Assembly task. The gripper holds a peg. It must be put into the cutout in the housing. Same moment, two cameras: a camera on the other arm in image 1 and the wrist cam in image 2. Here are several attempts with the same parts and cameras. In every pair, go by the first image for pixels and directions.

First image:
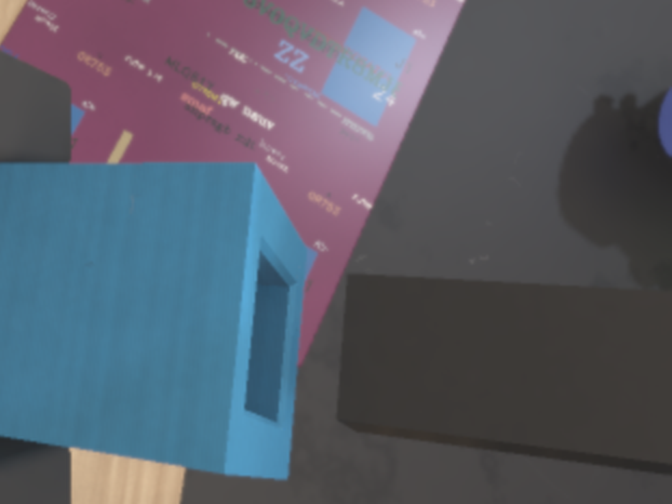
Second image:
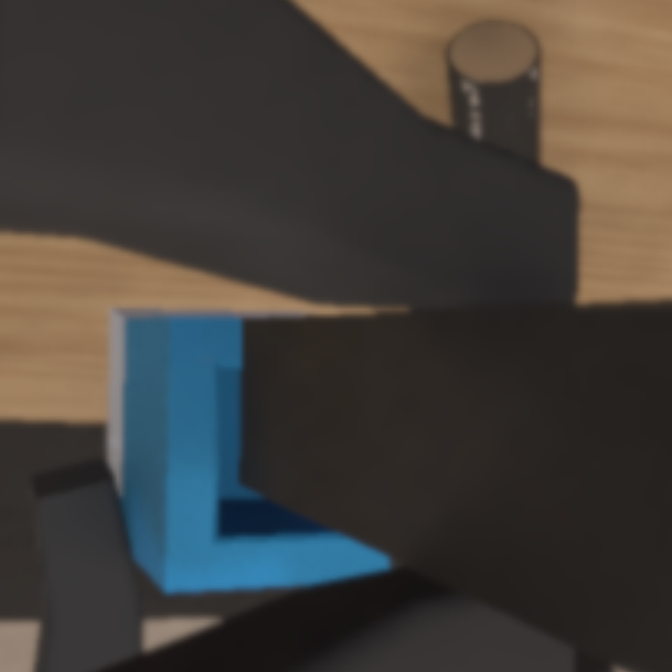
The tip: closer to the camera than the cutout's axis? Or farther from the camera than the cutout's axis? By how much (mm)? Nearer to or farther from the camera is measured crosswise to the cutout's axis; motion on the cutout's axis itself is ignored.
6 mm farther
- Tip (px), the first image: (351, 358)
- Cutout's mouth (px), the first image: (273, 340)
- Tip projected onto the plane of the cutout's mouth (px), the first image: (283, 351)

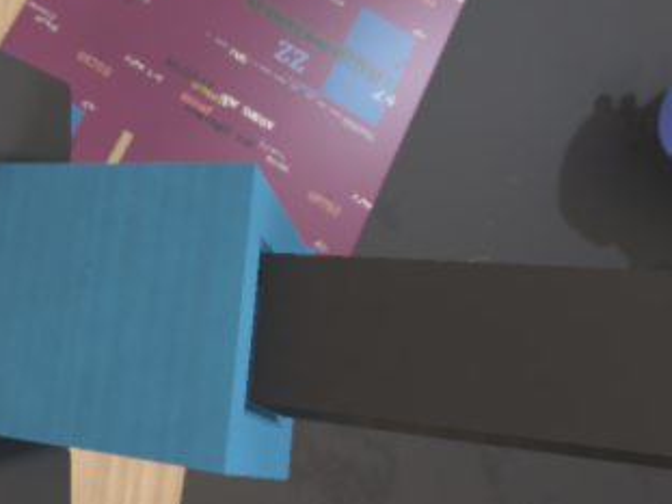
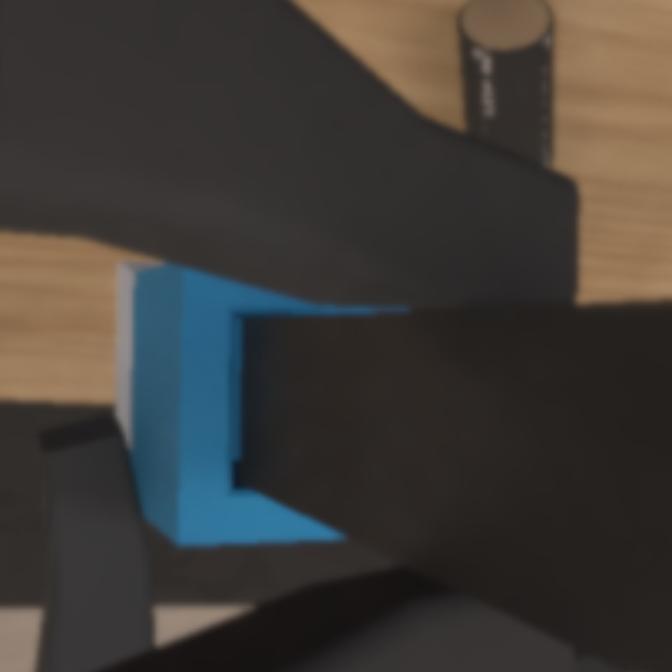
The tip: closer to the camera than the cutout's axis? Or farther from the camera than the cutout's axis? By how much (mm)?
0 mm
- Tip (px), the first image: (275, 340)
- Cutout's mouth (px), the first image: (273, 340)
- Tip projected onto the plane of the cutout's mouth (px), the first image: (273, 340)

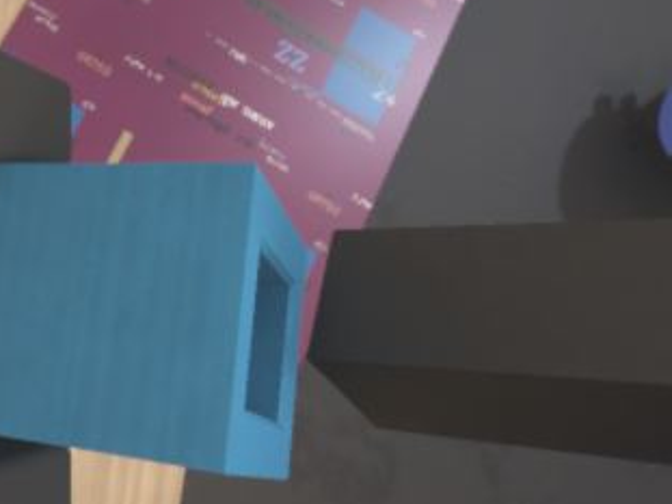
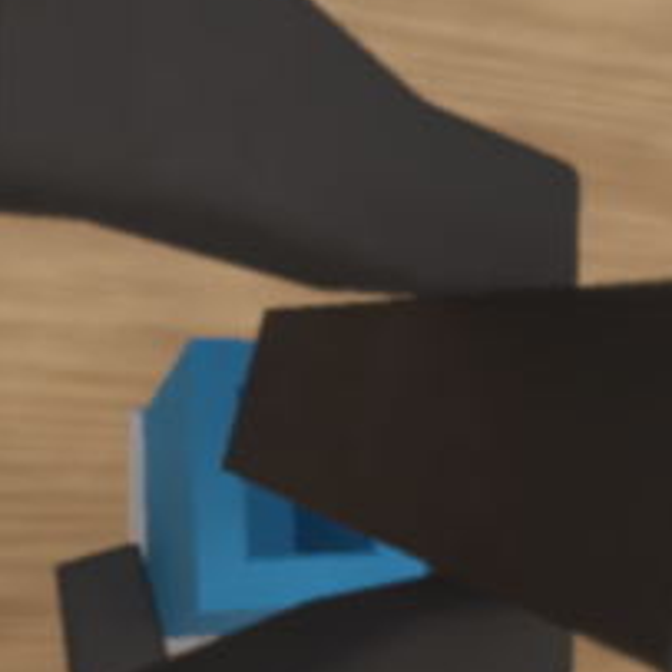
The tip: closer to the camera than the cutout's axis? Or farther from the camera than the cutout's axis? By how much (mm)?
6 mm farther
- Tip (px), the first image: (355, 332)
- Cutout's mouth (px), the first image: (273, 340)
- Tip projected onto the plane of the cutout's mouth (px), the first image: (285, 326)
